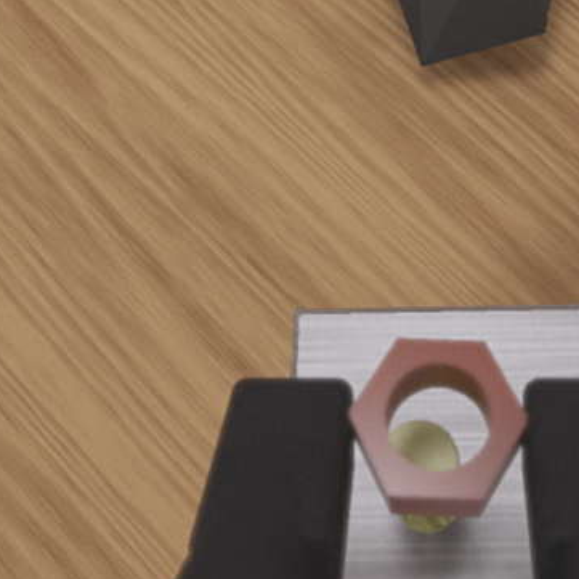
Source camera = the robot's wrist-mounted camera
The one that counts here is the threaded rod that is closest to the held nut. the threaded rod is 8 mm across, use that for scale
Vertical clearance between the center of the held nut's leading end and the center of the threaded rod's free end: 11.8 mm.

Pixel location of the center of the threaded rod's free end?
x=418, y=461
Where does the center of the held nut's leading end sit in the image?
x=438, y=438
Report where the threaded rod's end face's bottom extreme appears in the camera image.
x=418, y=505
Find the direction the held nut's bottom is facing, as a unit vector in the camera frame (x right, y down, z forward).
[0.00, 0.55, 0.83]
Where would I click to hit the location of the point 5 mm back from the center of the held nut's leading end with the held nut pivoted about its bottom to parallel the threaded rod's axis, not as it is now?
x=436, y=428
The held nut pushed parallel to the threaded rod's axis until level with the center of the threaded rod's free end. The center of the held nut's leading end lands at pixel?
x=441, y=458
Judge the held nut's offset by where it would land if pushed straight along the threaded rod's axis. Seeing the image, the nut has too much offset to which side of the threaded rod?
The right
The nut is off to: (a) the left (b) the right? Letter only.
b
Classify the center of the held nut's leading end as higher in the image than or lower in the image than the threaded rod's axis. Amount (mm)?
0 mm
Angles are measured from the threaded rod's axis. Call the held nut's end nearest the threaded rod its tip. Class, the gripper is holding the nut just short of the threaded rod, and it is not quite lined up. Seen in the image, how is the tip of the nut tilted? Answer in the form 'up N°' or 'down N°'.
down 6°
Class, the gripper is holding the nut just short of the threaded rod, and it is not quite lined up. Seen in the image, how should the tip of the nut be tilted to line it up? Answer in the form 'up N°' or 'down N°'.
up 6°
